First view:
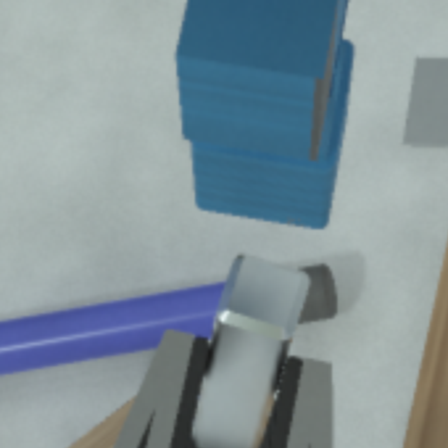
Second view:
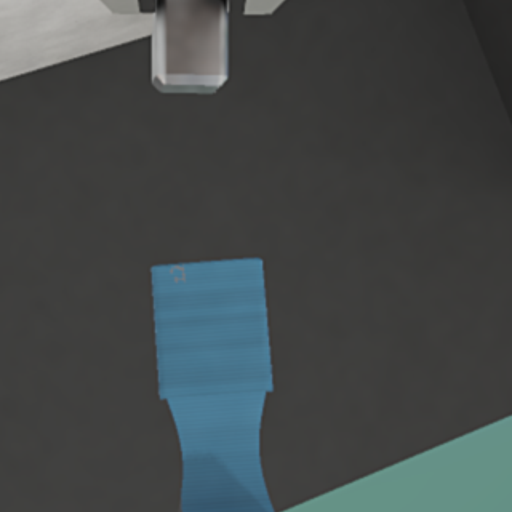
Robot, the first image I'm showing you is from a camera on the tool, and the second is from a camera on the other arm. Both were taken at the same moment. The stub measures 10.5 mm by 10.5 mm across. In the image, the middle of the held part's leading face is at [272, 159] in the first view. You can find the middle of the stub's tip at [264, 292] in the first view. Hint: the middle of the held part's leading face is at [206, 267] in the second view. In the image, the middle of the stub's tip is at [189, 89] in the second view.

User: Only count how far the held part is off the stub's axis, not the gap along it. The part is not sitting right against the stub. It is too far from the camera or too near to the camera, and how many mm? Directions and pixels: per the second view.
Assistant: Too far from the camera, by 5 mm.
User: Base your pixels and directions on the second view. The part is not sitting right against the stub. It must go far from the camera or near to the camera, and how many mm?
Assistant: Near to the camera, by 5 mm.
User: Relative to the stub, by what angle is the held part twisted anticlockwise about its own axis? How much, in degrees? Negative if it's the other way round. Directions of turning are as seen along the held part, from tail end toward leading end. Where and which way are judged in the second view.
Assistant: +7
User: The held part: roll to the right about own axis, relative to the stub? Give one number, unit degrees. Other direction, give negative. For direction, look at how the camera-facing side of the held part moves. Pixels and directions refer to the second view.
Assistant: -7
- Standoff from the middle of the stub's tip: 26 mm
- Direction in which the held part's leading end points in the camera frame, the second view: [-0.07, -0.98, 0.19]
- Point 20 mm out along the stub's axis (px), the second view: [188, 226]
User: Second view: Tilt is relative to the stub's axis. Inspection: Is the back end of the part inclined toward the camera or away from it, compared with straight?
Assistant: The back end is inclined 7° toward the camera.
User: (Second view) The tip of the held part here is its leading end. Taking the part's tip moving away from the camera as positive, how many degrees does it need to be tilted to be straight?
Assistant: -7°
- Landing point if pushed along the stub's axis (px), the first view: [250, 254]
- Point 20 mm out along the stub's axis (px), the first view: [282, 223]
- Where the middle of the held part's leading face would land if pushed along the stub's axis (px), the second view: [207, 94]
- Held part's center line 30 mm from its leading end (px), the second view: [222, 475]
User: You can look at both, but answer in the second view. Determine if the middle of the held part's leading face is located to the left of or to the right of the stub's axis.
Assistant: Right
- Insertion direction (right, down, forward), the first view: [-0.14, 0.45, 0.88]
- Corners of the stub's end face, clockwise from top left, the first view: [244, 257], [302, 275], [285, 328], [226, 310]
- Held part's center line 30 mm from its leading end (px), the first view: [274, 46]
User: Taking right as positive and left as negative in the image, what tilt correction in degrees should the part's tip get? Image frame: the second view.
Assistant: 5°
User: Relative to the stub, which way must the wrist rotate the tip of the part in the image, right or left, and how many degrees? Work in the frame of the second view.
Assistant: Right, 5 degrees
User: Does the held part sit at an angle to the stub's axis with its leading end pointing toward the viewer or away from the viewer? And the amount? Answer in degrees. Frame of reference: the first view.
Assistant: Away, 7°
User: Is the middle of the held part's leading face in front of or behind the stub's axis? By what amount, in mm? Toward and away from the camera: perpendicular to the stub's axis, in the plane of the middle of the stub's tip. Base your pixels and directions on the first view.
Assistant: Behind, 5 mm
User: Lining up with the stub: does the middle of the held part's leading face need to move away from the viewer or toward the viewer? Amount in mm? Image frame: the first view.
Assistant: Toward, 5 mm
